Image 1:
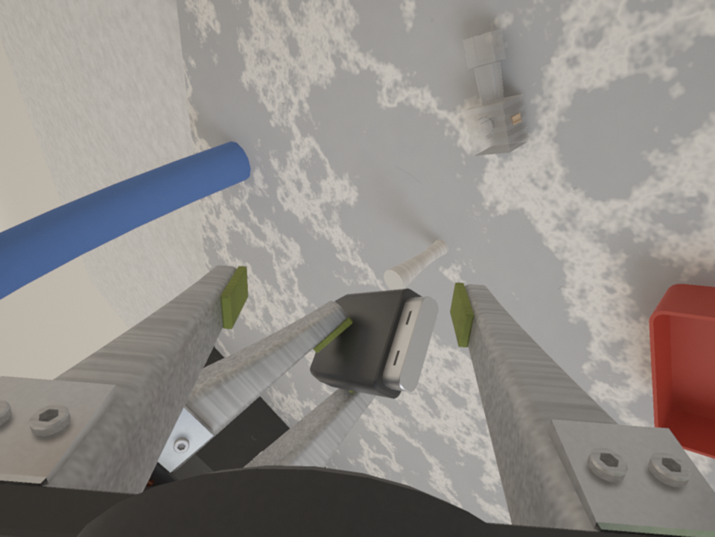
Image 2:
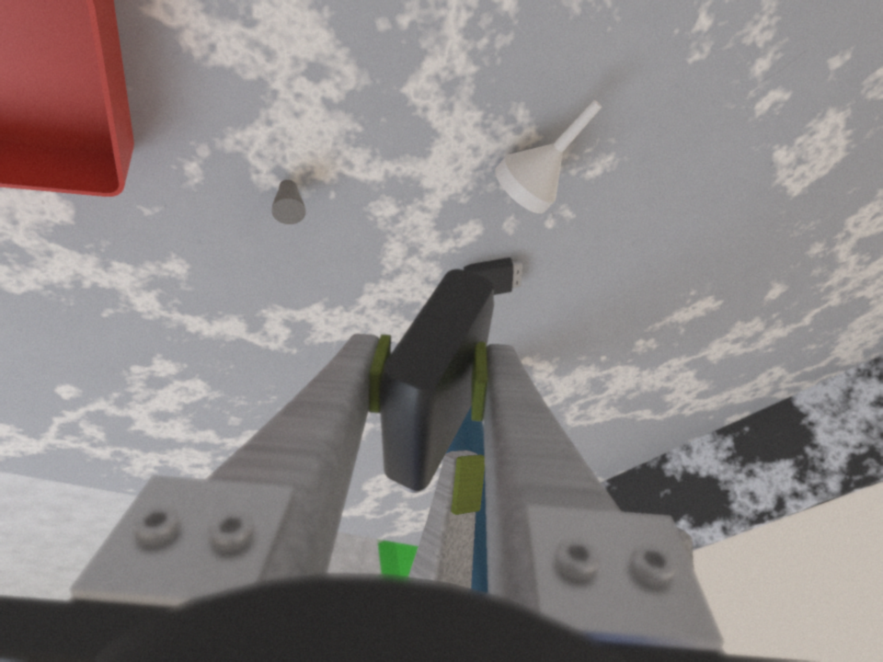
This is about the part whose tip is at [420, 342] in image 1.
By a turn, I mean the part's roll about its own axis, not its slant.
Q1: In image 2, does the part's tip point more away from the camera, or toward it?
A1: away

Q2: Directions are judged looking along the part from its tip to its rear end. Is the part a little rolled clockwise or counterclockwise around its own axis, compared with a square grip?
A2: counterclockwise

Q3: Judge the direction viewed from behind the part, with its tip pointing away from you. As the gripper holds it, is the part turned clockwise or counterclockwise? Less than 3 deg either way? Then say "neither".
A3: clockwise

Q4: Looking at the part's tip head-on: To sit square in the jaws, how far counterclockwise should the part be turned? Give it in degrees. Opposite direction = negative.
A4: -22

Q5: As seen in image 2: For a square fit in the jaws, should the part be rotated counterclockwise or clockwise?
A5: counterclockwise
